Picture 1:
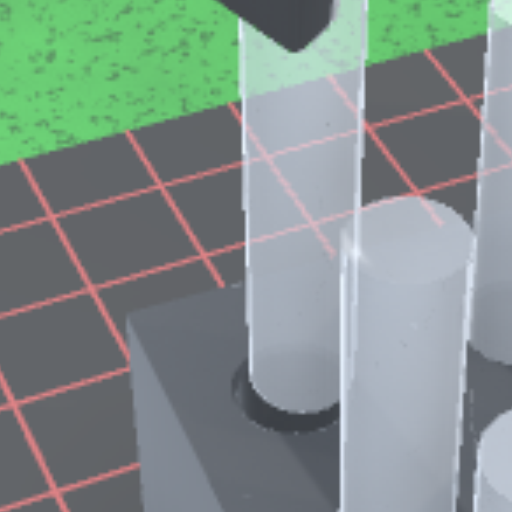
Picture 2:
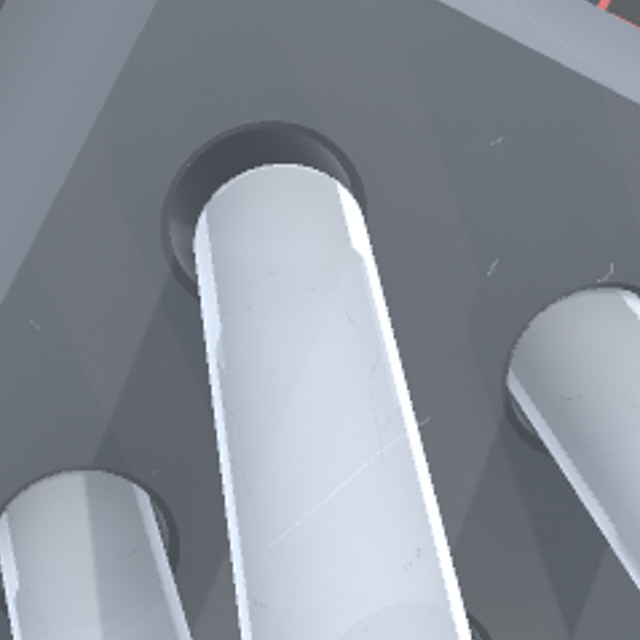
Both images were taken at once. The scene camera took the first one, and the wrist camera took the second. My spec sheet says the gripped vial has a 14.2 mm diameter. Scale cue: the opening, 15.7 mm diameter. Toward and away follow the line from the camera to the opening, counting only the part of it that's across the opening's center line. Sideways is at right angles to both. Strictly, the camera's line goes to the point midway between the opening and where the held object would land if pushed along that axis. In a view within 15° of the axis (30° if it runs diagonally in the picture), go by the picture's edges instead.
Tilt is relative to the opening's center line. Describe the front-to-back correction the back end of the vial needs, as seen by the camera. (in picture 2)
Leaning toward the camera
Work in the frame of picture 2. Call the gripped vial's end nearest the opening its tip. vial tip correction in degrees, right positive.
-8
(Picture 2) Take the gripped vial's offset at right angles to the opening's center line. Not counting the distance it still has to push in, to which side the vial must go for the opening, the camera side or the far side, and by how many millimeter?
To the camera side, 0.9 mm.
